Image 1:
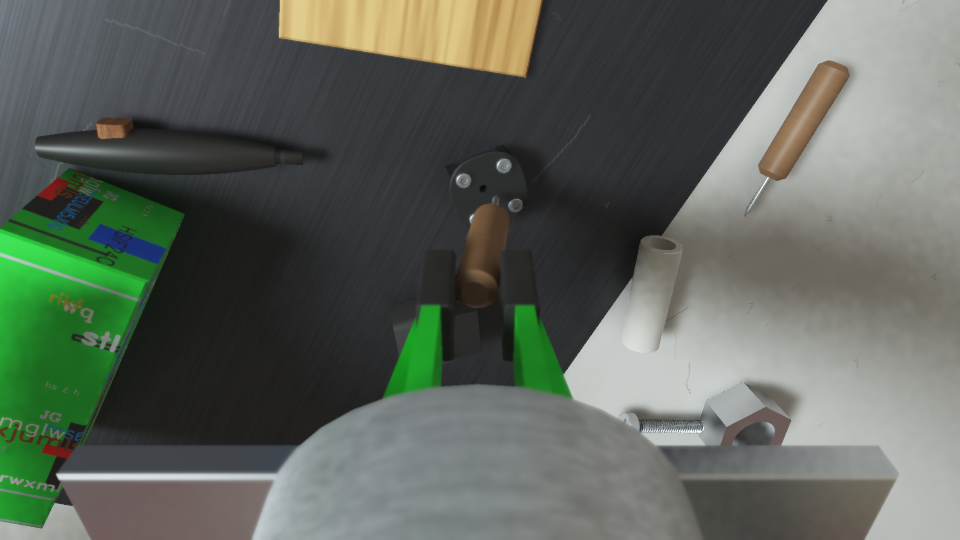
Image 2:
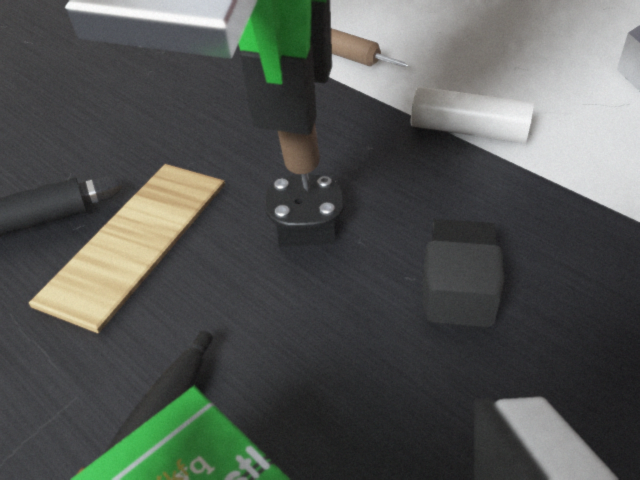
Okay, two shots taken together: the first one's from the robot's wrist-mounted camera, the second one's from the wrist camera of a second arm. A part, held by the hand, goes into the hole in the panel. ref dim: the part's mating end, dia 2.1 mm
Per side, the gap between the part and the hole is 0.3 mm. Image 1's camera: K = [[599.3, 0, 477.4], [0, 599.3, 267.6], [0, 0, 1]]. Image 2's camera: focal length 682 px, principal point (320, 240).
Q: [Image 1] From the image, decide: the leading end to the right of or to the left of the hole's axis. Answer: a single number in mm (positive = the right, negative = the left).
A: 4
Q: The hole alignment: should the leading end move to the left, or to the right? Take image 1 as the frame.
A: left
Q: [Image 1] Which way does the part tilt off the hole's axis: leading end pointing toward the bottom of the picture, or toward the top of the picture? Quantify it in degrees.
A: up, 2°
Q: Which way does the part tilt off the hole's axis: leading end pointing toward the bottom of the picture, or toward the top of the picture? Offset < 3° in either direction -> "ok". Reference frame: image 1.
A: ok
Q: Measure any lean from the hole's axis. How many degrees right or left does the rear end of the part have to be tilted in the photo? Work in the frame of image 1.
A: 19° right.
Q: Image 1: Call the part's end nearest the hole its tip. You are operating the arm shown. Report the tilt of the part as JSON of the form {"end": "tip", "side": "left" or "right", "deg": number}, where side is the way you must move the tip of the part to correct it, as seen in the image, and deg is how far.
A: {"end": "tip", "side": "left", "deg": 19}
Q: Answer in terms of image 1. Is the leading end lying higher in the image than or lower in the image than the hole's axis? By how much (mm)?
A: lower, 2 mm
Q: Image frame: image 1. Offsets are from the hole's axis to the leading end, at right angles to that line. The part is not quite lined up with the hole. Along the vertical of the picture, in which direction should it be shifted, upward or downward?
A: Upward
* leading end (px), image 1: (496, 195)
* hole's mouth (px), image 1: (483, 188)
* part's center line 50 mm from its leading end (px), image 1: (478, 278)
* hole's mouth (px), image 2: (298, 201)
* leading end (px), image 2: (307, 191)
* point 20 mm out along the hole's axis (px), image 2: (295, 150)
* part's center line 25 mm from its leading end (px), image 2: (299, 145)
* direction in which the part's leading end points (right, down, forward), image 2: [0.08, 0.46, 0.89]
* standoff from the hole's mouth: 1 mm
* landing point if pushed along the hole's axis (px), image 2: (307, 194)
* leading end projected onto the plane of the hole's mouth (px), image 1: (495, 193)
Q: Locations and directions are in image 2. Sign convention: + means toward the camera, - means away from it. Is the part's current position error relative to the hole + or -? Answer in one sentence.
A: The error is -.
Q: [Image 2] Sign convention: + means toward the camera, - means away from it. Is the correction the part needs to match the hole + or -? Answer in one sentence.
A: The correction is +.
